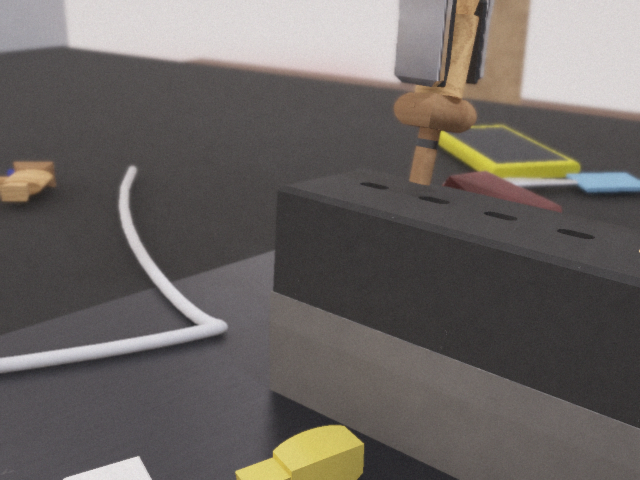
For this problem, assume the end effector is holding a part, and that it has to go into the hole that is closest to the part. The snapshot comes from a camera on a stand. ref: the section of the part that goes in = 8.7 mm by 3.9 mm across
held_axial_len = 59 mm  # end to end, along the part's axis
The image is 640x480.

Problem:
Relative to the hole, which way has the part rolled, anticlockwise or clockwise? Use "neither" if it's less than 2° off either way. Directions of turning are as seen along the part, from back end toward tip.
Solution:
Clockwise
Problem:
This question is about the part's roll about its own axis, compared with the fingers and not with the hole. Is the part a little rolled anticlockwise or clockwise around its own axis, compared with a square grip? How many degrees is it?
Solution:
Clockwise, 29°
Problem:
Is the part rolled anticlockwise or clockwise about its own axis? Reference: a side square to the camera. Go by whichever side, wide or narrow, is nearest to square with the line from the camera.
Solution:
Anticlockwise
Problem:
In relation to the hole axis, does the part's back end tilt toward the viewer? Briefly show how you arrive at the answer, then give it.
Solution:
Tip at [419, 183]
20 mm back along its center line: [433, 115]
If it were straight, that would be at [426, 115]
The difference has a component of 1.8 px away from the viewer
At about 0.48 px/mm, that's 1.8 / 0.48 = 3.8 mm
Its back end leans asin(3.8 / 20) = 11° that way, so its tip points toward the viewer
So: No
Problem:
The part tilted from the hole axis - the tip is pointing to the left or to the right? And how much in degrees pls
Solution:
Left, 6°
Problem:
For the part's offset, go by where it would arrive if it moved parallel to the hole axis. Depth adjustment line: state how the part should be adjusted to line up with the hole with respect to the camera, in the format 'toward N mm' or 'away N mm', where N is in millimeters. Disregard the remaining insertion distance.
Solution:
toward 2.7 mm
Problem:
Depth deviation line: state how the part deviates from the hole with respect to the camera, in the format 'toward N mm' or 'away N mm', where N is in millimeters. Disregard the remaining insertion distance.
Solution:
away 2.7 mm
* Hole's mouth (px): [434, 200]
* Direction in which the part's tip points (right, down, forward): [-0.19, 0.97, 0.13]
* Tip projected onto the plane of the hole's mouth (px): [418, 196]
